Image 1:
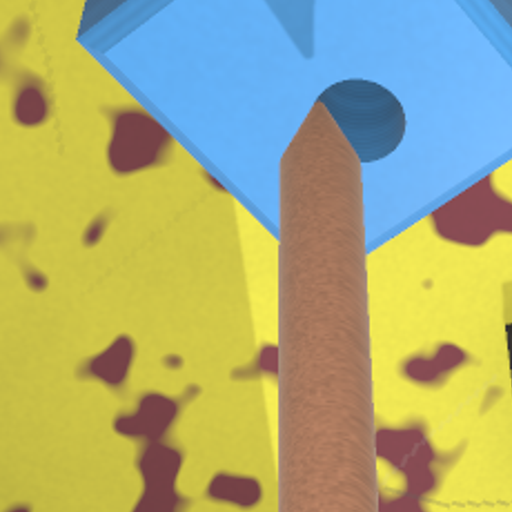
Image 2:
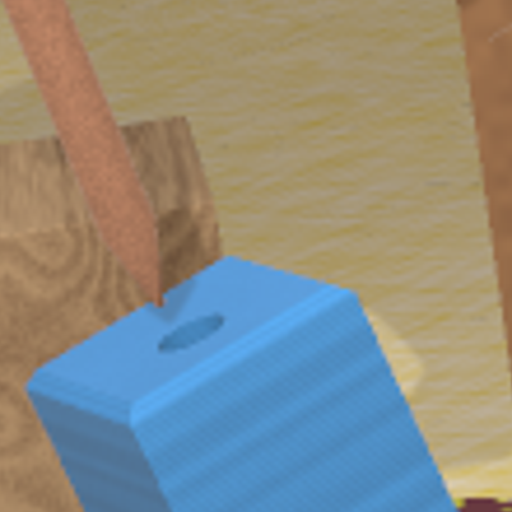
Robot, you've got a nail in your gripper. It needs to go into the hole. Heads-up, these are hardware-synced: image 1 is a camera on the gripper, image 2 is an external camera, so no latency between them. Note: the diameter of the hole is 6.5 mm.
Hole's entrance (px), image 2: (191, 333)
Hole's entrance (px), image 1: (358, 121)
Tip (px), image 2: (160, 305)
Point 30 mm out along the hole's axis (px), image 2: (49, 37)
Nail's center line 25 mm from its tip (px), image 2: (56, 55)
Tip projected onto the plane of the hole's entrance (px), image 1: (320, 87)
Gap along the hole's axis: 2.6 mm
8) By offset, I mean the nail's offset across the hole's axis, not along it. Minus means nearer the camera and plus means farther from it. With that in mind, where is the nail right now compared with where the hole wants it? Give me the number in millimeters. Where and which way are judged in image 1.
-2.4 mm
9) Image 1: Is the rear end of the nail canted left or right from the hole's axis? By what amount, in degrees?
Right, 3 degrees
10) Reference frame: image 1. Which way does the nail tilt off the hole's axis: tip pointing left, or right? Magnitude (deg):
Left, 3 degrees
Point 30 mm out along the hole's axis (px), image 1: (344, 391)
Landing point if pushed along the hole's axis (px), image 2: (172, 330)
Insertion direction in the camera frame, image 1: [-0.07, -0.71, 0.70]
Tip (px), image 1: (319, 106)
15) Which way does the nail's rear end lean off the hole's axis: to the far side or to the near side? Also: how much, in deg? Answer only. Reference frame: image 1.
0 degrees
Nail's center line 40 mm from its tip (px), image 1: (328, 496)
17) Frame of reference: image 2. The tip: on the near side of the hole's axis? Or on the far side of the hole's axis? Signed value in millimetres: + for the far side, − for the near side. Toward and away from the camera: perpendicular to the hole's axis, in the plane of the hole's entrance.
3.3
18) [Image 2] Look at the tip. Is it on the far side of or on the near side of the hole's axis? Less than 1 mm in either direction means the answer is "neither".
Far side
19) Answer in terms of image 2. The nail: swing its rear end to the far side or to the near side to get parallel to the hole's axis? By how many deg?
Far side, 1 degree
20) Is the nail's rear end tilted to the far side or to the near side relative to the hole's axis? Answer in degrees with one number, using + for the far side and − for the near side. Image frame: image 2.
-1
